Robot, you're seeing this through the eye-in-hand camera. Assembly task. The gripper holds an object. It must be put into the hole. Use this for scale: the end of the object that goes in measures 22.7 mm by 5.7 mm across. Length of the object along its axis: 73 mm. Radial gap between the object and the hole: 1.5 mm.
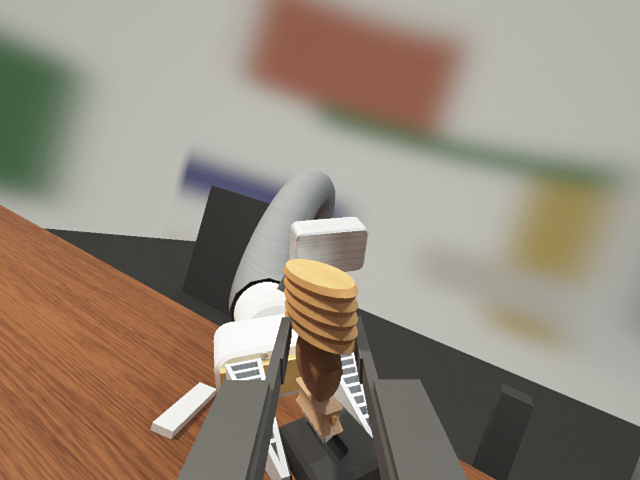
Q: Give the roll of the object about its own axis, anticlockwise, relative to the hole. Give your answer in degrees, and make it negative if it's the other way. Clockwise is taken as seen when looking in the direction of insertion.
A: -1
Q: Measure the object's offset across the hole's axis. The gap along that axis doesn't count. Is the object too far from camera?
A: Yes
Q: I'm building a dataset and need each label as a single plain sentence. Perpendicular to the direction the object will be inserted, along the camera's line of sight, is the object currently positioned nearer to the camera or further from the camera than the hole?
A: It is positioned further from the camera.
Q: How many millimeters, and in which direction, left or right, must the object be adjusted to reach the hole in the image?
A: 5.0 mm, right
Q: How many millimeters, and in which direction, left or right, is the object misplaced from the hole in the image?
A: 5.0 mm, left
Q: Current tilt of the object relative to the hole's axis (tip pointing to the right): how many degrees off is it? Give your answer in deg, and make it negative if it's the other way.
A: -1
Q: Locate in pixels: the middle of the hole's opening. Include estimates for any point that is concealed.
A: (329, 438)
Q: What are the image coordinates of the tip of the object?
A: (318, 425)
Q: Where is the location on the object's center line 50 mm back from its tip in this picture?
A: (317, 322)
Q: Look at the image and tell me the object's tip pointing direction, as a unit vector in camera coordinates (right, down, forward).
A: [0.01, 0.98, 0.19]
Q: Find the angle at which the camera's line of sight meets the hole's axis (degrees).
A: 49°
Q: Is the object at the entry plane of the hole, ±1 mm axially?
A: No
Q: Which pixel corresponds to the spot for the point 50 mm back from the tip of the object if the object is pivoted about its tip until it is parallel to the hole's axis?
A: (314, 323)
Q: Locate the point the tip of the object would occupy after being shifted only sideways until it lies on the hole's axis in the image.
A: (329, 428)
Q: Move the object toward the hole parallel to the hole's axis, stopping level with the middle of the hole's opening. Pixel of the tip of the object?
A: (318, 435)
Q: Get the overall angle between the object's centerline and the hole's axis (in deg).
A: 2°
